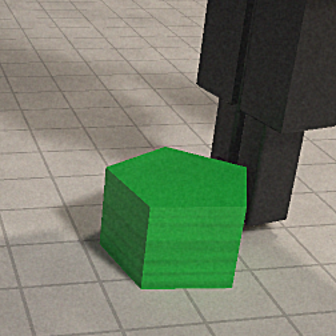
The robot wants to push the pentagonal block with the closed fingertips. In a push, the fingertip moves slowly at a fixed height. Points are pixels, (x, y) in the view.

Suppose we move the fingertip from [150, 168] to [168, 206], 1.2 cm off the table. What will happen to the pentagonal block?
It slides along with almost no turn.
